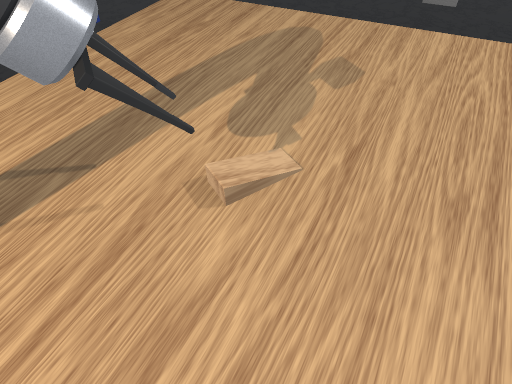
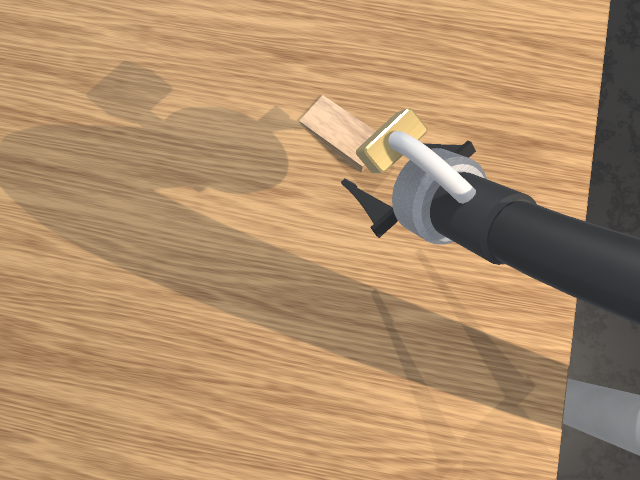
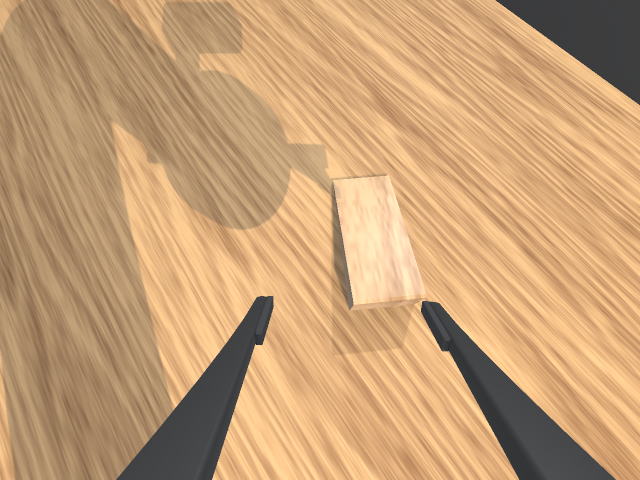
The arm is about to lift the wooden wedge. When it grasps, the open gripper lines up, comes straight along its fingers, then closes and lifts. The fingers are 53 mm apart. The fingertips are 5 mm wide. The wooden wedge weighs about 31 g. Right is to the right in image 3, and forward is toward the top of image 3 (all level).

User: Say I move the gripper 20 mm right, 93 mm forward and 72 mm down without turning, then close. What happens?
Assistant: The fingers miss it, and close on air.

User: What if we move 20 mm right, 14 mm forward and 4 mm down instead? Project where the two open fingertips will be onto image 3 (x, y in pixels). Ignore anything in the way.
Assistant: (327, 267) and (464, 272)

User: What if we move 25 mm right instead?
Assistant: (341, 301) and (489, 305)

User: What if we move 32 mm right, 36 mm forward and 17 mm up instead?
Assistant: (365, 190) and (516, 195)

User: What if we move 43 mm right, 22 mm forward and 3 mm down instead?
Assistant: (386, 247) and (520, 251)
